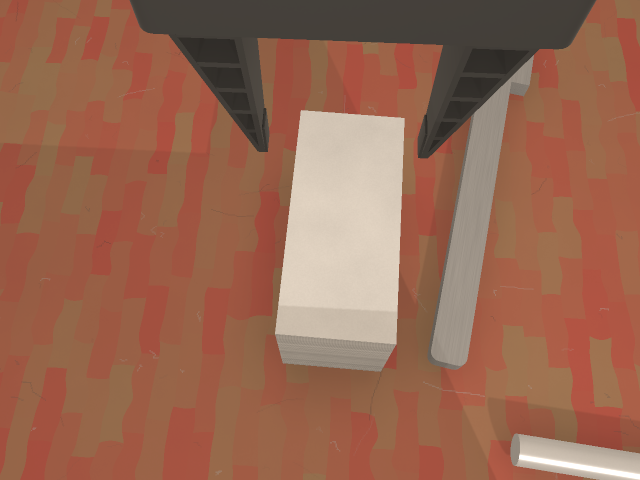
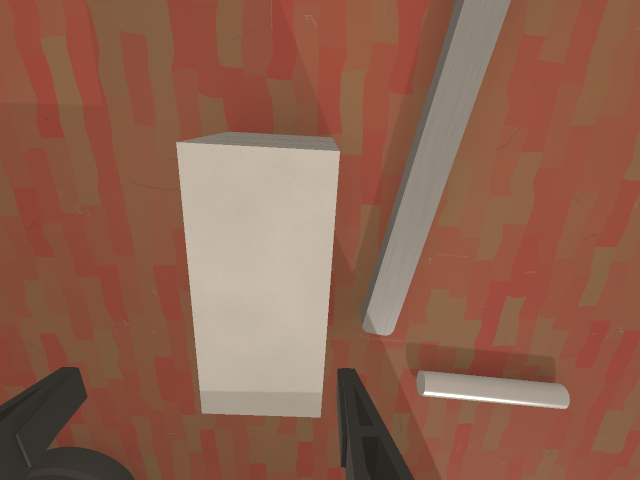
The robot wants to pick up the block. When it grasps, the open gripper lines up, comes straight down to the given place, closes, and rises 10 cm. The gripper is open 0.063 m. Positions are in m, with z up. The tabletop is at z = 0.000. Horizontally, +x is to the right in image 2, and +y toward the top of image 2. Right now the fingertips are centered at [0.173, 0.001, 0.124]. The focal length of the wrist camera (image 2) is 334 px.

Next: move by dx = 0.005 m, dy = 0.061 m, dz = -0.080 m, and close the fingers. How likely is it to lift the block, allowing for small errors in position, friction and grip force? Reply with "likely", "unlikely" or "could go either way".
unlikely
